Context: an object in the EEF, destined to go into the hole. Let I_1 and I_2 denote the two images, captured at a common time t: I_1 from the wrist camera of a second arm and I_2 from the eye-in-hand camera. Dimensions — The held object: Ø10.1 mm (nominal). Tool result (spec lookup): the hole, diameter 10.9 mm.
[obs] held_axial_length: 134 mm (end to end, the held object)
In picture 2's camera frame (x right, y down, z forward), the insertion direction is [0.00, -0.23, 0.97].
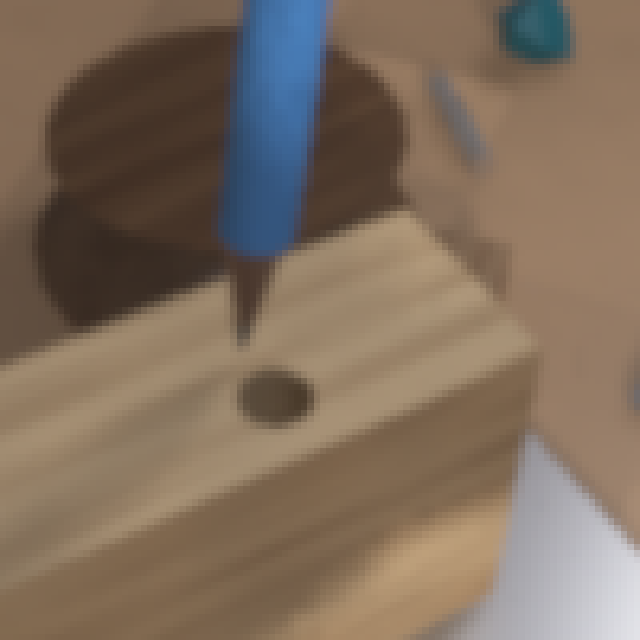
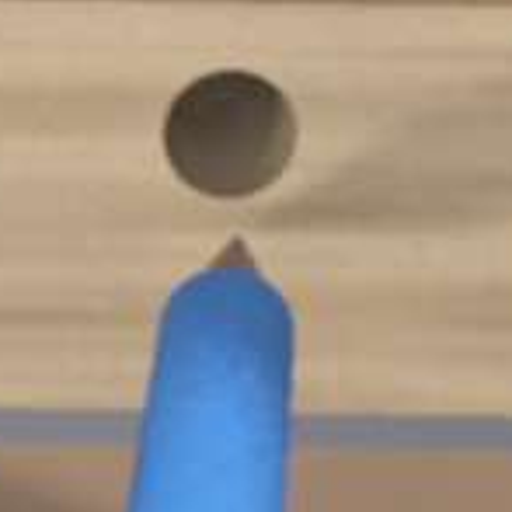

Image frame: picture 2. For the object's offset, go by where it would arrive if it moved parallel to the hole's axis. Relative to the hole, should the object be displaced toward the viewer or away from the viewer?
Toward the viewer

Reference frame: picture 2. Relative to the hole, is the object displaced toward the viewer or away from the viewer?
Away from the viewer

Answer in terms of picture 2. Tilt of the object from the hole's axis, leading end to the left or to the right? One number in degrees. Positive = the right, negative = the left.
8.0

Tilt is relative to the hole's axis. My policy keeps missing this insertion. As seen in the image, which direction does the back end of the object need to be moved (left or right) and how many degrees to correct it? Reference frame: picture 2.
Right, 8.0 degrees

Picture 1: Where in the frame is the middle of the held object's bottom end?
(241, 346)

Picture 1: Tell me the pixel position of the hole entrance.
(275, 397)

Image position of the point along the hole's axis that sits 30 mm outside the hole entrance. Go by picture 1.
(278, 231)

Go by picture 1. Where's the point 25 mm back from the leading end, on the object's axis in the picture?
(260, 197)

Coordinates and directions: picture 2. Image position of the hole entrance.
(229, 134)

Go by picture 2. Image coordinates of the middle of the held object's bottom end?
(237, 242)

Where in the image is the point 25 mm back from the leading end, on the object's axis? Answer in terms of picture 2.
(223, 359)

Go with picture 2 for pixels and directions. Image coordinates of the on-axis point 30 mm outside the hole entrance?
(270, 253)

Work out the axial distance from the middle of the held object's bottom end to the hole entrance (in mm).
2.9

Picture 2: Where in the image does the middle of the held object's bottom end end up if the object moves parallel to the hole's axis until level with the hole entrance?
(233, 231)

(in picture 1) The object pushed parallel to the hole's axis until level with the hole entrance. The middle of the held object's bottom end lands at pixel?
(241, 361)
